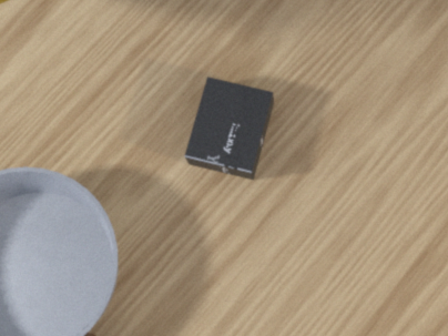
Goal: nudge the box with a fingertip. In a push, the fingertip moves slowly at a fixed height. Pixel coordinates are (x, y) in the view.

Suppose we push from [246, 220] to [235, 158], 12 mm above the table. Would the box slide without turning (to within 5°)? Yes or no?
Yes
